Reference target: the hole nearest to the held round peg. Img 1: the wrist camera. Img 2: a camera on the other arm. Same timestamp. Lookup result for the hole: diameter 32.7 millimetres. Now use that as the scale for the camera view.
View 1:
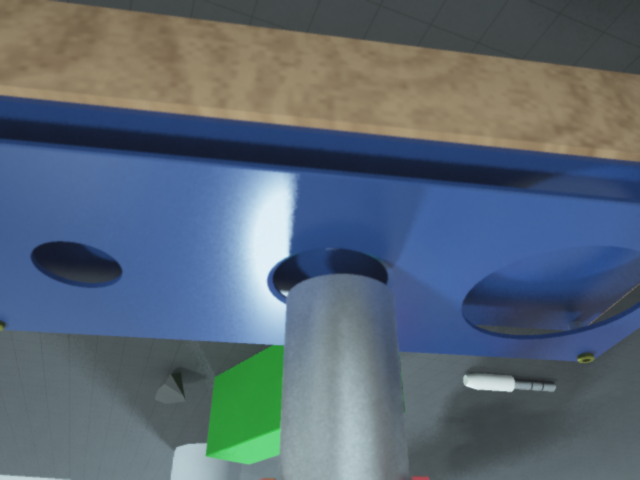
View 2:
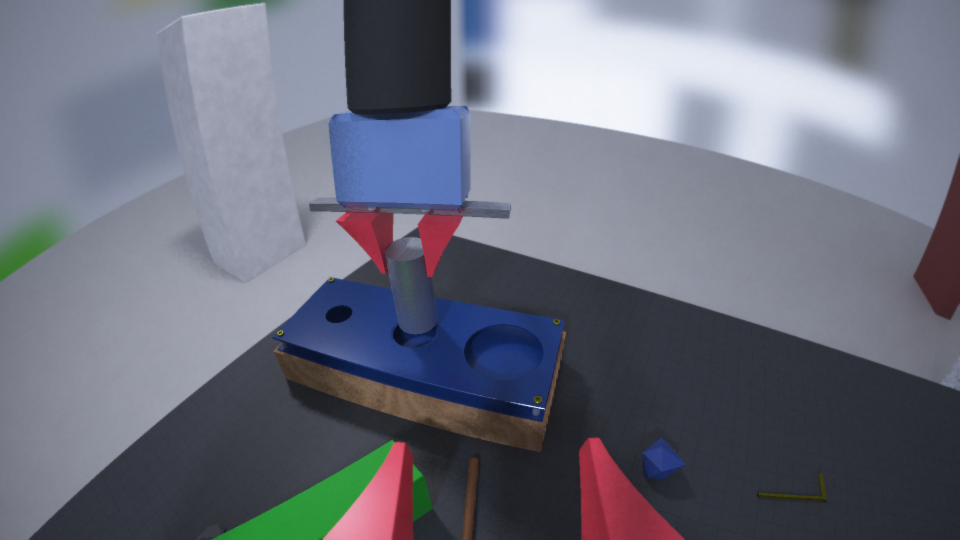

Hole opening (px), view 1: (330, 283)
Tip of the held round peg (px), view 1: (340, 301)
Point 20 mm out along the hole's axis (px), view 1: (331, 350)
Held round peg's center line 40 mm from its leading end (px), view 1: (343, 460)
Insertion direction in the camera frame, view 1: [0.00, -0.81, 0.58]
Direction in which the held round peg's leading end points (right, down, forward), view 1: [0.00, -0.83, 0.56]
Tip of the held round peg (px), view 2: (417, 320)
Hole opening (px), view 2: (414, 331)
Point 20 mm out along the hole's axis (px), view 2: (411, 310)
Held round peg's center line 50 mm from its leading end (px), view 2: (408, 264)
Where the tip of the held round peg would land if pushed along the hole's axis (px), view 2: (418, 328)
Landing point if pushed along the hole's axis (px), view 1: (339, 276)

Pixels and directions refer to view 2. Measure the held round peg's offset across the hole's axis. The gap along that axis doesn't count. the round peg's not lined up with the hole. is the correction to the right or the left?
to the left

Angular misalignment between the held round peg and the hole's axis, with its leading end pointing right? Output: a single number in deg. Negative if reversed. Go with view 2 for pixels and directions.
1

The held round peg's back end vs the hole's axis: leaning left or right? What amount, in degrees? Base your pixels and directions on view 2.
Left, 1 deg

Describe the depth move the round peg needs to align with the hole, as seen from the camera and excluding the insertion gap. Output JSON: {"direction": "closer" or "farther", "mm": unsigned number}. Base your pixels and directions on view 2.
{"direction": "closer", "mm": 2.7}

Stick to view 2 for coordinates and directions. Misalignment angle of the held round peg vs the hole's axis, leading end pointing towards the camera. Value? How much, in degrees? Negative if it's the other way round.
-1

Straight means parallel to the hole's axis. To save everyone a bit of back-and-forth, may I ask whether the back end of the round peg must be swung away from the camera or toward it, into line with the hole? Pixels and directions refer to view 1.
Toward
